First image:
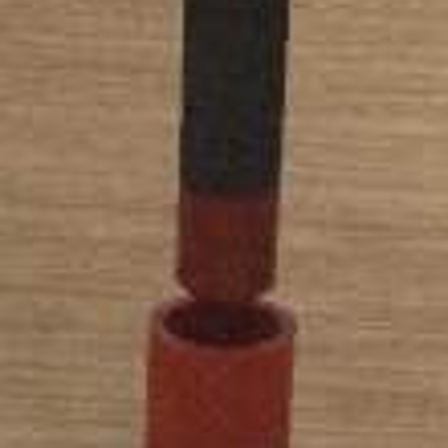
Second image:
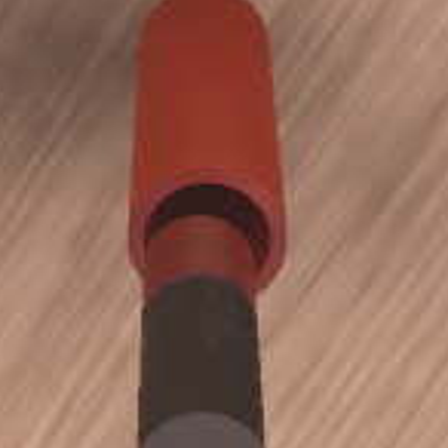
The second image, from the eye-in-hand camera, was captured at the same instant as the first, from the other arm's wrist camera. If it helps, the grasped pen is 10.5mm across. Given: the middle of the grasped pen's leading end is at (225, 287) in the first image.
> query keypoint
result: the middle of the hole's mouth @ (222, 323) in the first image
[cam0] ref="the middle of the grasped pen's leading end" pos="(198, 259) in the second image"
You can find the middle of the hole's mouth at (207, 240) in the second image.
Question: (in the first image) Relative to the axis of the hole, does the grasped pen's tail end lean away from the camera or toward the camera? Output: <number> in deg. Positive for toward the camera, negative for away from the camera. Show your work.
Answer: If it were straight, the grasped pen would be seen about 66° from end-on
It's seen about 66° from end-on
Its tail end leans 66 - 66 = 0°
=> 0
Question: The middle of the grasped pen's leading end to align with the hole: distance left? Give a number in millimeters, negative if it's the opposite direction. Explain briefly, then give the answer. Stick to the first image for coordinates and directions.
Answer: Leading end at (225, 287), hole at (222, 323)
Gap along the axis ≈ 4.5 mm
Pushed straight in, it lands at (223, 327)
Its miss has a component of 1.3 px right
Scale that way ≈ 9.47 px/mm
Offset = 1.3 / 9.47 = 0.1 mm
=> 0.1
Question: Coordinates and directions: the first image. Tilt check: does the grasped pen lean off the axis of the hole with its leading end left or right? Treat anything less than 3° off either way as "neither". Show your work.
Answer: Leading end at (225, 287)
20 mm back along its center line: (232, 104)
If it were straight, that would be at (233, 104)
The difference has a component of 1.1 px left
At about 9.95 px/mm, that's 1.1 / 9.95 = 0.1 mm
Its tail end leans asin(0.1 / 20) = 0° that way
=> neither
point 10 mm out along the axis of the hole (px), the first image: (226, 235)
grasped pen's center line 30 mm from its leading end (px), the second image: (201, 437)
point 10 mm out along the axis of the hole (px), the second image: (208, 291)
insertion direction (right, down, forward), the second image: [-0.02, -0.32, 0.95]
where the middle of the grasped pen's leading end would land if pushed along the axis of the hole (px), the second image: (198, 237)
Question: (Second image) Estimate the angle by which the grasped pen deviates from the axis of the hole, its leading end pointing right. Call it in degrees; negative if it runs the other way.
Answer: 0
